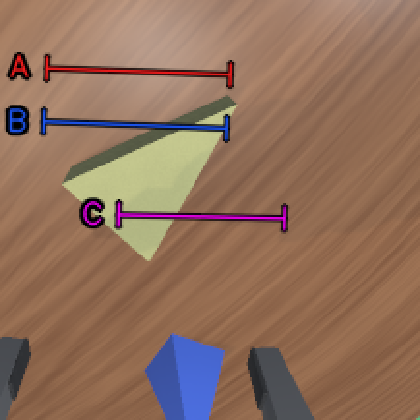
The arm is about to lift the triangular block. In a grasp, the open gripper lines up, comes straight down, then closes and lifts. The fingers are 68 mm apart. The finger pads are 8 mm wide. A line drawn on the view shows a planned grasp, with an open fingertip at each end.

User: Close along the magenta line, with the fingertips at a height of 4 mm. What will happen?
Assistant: A finger hits the triangular block on the way in.
